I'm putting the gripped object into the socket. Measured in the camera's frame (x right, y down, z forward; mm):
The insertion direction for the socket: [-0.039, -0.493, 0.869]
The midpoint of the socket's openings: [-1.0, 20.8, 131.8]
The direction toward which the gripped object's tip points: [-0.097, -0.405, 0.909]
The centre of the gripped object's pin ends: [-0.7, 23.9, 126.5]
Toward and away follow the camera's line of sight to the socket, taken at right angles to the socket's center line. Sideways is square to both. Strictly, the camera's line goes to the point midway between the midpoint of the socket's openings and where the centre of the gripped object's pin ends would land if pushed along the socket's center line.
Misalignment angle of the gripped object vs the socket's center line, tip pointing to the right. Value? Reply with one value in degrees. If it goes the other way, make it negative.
-4
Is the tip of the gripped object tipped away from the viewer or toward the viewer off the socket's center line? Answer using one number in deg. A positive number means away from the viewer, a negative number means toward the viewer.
5
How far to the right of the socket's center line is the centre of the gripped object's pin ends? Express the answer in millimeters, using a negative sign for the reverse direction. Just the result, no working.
0.0
